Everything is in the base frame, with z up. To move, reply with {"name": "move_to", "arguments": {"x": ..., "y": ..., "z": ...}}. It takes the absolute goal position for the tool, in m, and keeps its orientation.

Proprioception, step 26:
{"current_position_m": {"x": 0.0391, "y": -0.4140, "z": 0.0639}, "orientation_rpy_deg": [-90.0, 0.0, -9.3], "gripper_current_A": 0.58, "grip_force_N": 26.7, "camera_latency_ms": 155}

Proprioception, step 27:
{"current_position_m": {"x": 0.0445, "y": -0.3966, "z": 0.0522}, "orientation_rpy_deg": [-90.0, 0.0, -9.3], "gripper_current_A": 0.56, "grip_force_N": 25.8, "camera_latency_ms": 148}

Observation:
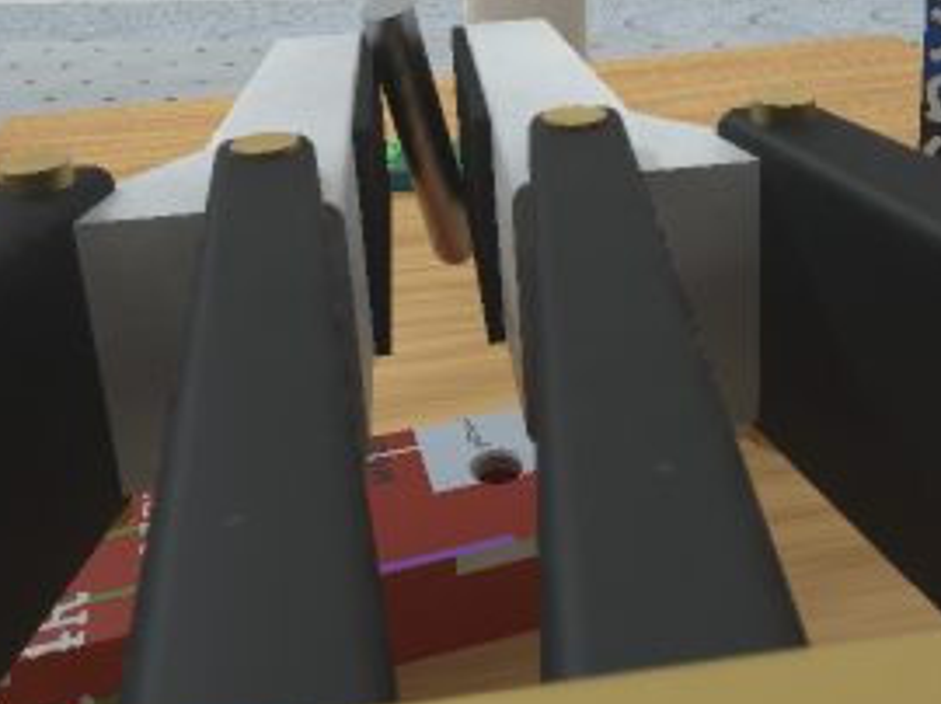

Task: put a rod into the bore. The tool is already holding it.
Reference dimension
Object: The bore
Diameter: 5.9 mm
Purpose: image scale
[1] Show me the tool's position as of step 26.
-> {"x": 0.0391, "y": -0.4140, "z": 0.0639}

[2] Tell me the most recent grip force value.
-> 25.8 N

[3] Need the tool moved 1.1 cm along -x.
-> {"name": "move_to", "arguments": {"x": 0.0335, "y": -0.3966, "z": 0.0522}}
